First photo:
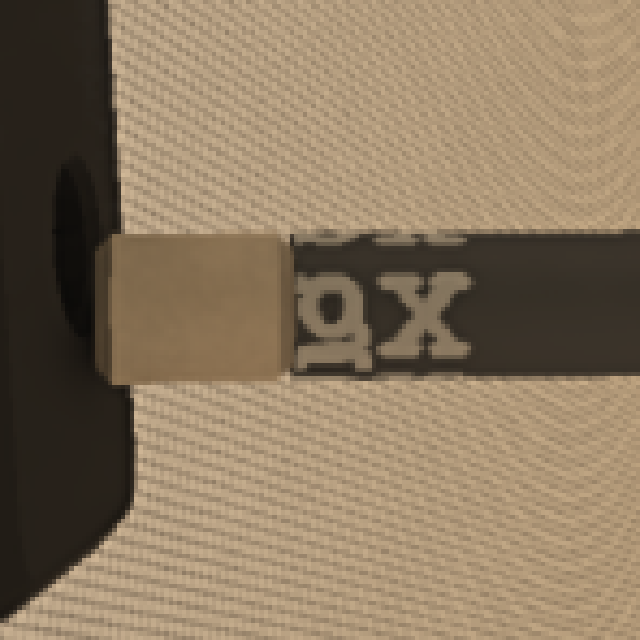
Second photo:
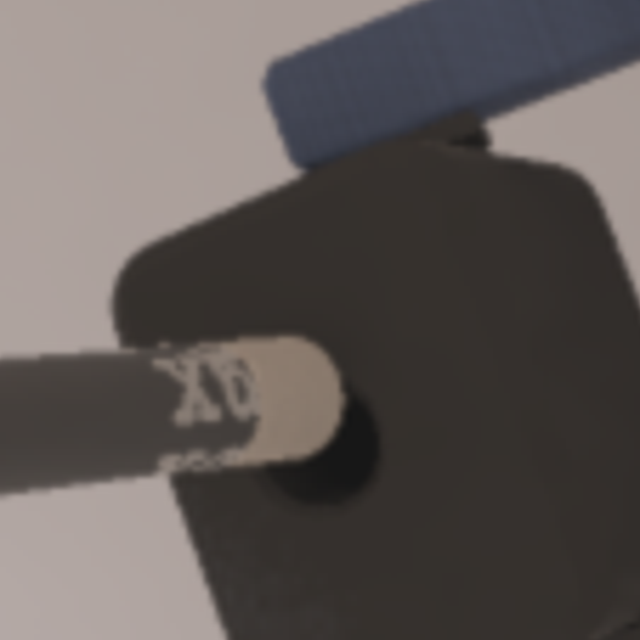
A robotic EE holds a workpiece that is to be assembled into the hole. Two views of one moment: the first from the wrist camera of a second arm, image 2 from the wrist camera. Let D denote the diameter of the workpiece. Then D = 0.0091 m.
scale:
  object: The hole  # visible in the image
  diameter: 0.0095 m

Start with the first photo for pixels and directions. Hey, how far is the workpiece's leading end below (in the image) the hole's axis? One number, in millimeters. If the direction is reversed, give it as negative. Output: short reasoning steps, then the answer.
Leading end at [96, 308], hole at [79, 245]
Gap along the axis ≈ 0.9 mm
Pushed straight in, it lands at [81, 309]
Its miss has a component of 64.4 px toward the bottom of the picture
Scale that way ≈ 16.61 px/mm
Offset = 64.4 / 16.61 = 3.9 mm
Answer: +3.9

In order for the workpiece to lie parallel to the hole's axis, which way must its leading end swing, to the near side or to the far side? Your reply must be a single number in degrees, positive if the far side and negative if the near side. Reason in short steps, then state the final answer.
If it were straight, the workpiece would be seen about 75° from end-on
It's seen about 88° from end-on
Its rear end leans 88 - 75 = 13° to the far side, so its leading end points to the near side
Answer: +13
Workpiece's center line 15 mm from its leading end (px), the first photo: [345, 306]
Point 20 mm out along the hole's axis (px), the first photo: [408, 227]
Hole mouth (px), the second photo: [315, 445]
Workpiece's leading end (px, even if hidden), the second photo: [297, 396]
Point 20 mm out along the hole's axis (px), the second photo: [215, 459]
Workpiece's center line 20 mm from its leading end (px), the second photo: [139, 412]
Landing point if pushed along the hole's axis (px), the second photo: [301, 396]
